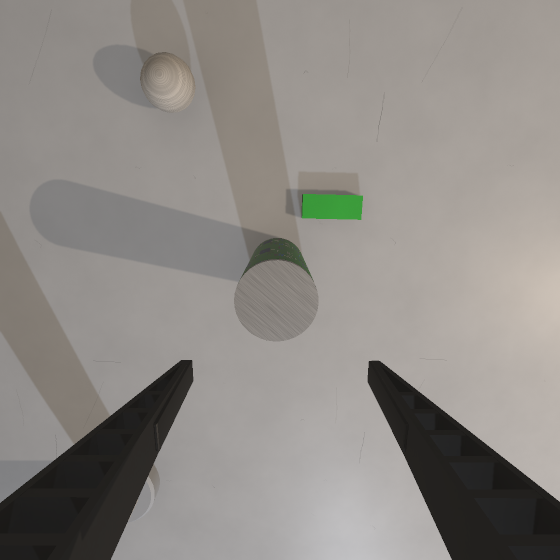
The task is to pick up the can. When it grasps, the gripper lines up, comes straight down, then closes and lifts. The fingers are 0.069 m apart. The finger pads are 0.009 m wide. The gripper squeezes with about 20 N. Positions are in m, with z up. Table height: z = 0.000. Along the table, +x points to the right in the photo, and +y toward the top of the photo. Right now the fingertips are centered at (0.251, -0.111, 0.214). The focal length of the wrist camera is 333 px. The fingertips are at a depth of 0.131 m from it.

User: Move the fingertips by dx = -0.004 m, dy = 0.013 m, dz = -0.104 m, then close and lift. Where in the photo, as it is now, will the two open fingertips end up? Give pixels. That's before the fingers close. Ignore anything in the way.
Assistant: (224, 279) and (324, 279)

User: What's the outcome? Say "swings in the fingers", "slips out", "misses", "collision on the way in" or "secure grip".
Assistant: secure grip

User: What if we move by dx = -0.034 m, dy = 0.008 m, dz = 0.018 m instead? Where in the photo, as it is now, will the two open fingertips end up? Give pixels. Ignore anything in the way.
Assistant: (77, 376) and (283, 377)

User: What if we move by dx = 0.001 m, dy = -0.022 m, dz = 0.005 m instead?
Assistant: (196, 427) and (371, 428)

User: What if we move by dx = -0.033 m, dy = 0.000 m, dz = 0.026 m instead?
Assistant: (68, 409) and (284, 410)

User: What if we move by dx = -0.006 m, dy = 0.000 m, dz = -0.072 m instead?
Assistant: (213, 312) and (327, 312)

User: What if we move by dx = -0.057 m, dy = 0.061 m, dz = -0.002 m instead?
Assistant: (24, 212) and (216, 214)

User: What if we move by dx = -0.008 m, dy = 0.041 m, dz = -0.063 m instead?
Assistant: (203, 246) and (328, 247)

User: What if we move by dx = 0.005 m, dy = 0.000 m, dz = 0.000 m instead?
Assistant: (206, 370) and (381, 371)
